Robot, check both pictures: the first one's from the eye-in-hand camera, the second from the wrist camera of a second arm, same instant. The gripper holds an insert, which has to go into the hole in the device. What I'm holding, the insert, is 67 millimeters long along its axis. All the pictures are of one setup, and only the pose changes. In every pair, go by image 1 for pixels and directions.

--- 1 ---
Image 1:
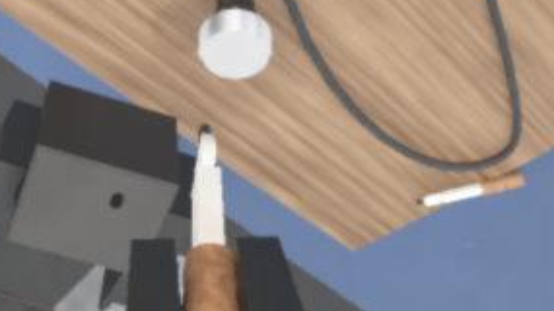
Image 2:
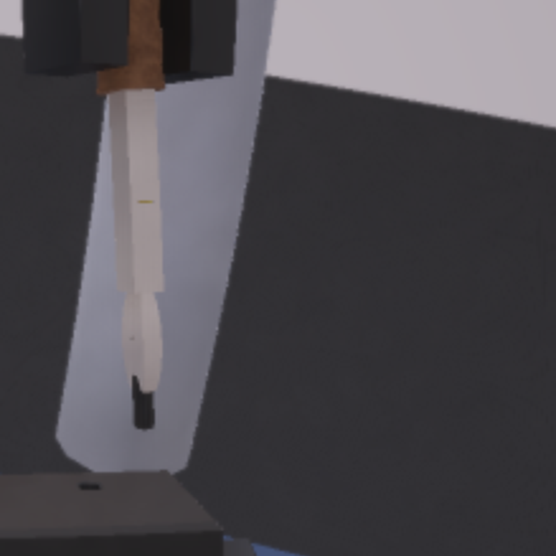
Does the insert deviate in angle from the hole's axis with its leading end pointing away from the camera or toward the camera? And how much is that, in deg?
1 degree away

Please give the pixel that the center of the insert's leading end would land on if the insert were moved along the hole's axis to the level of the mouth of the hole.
(203, 125)

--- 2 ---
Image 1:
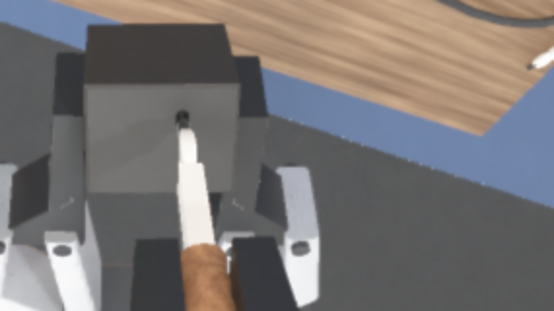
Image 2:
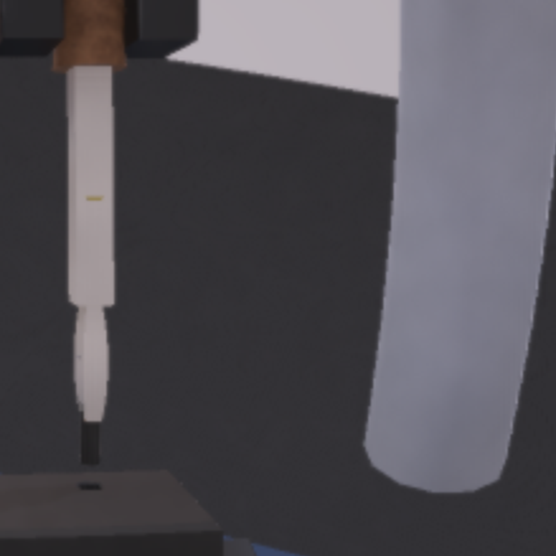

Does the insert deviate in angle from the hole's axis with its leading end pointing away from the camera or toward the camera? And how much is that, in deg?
0 degrees

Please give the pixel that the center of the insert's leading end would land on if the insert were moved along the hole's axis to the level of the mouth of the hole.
(182, 119)

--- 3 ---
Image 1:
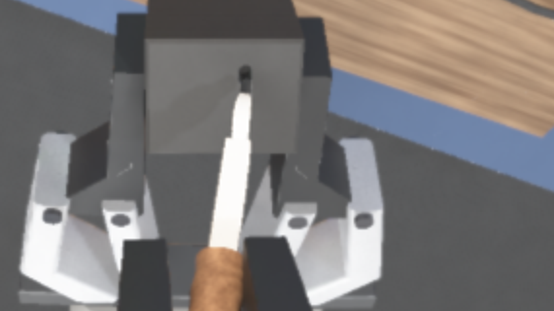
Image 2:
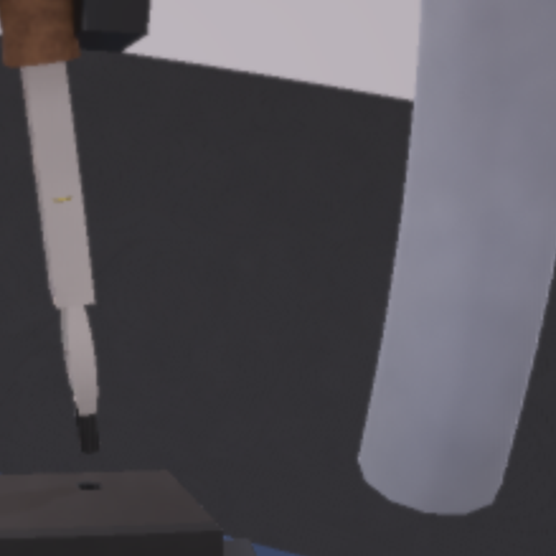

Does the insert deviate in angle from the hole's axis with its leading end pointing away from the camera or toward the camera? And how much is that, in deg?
12 degrees toward

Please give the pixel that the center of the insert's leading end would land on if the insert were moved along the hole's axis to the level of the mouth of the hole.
(244, 75)

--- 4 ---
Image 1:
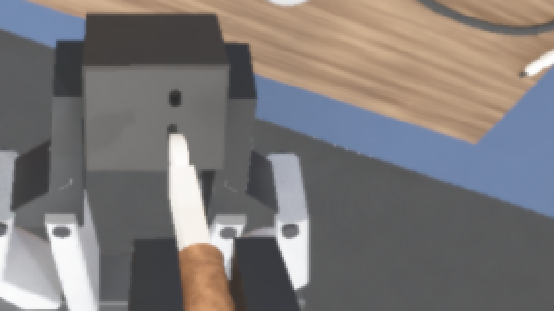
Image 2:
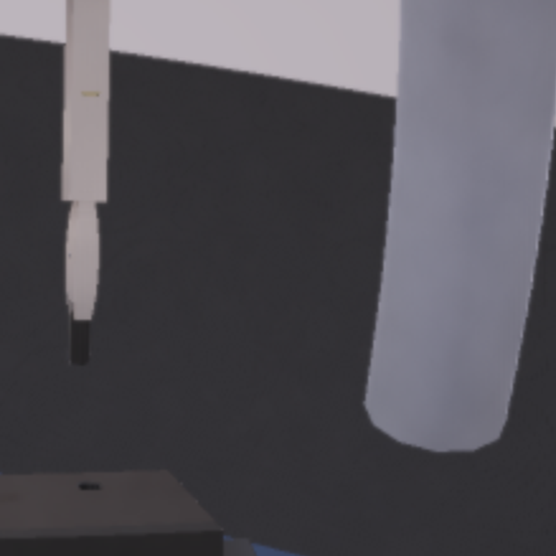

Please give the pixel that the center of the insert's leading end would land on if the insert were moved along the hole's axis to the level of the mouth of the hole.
(168, 98)
